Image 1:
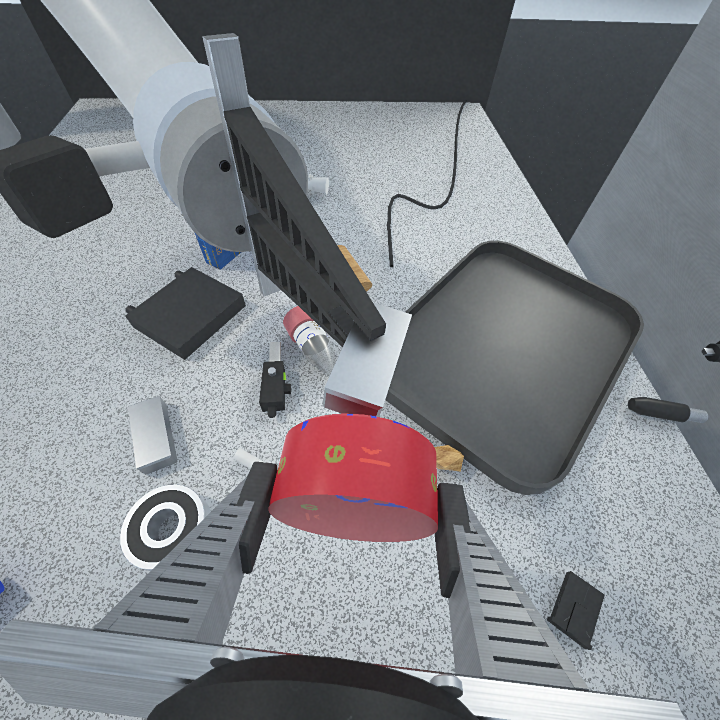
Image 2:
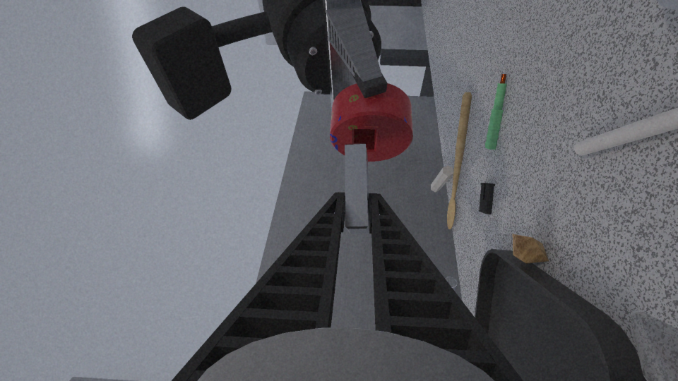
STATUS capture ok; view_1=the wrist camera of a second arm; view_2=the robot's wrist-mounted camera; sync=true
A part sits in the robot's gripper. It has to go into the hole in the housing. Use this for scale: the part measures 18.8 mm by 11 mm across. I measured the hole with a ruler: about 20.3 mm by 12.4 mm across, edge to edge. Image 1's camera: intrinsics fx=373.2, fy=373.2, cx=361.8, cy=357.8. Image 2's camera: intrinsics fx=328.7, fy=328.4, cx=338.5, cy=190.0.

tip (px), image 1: (350, 408)
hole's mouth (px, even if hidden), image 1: (362, 443)
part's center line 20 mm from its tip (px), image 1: (368, 362)
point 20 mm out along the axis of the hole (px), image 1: (368, 389)
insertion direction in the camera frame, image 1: [-0.10, 0.79, -0.60]
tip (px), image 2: (356, 149)
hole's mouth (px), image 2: (364, 141)
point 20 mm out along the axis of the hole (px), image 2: (363, 171)
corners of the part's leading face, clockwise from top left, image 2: (346, 143), (364, 142), (365, 154), (350, 155)
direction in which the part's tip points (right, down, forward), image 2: [0.00, -0.96, 0.27]
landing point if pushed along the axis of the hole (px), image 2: (357, 135)
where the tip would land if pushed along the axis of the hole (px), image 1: (346, 436)

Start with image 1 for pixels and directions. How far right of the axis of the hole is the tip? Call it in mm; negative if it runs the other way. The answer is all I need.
-5.0

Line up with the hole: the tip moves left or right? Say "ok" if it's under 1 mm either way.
right

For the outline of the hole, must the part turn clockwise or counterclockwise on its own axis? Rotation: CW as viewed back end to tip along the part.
clockwise

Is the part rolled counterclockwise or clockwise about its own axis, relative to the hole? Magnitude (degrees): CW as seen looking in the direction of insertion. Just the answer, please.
counterclockwise, 5 degrees

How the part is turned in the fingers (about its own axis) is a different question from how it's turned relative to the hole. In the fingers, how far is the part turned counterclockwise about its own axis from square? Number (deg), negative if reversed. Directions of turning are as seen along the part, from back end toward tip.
+5

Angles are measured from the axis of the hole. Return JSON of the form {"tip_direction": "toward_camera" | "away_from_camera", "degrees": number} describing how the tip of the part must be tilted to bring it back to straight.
{"tip_direction": "away_from_camera", "degrees": 3}

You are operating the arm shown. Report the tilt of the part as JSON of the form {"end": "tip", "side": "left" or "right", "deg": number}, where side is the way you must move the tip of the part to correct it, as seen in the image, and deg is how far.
{"end": "tip", "side": "right", "deg": 11}

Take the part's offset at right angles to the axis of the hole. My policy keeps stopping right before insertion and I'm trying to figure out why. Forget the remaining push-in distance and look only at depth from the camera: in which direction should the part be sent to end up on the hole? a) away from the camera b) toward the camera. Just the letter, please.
a

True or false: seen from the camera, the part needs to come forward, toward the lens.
False

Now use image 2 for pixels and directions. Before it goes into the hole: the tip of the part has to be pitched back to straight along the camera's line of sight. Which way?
Away from the lens

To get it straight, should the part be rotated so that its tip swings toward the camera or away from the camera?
Away from the camera
